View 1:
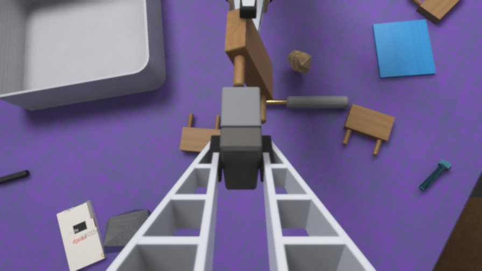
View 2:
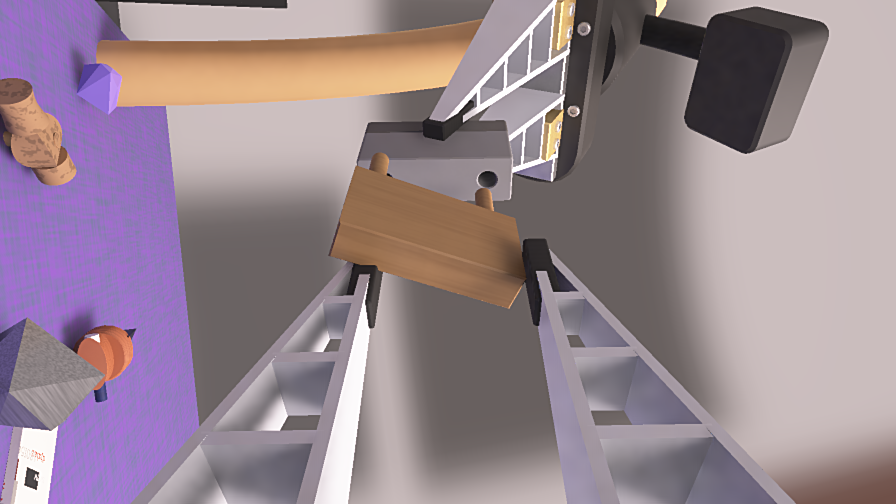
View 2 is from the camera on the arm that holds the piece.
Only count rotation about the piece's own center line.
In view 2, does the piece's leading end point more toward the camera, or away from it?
away
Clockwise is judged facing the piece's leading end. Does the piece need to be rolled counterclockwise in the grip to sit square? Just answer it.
no
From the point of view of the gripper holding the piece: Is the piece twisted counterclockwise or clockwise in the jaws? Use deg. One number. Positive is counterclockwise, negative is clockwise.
-22
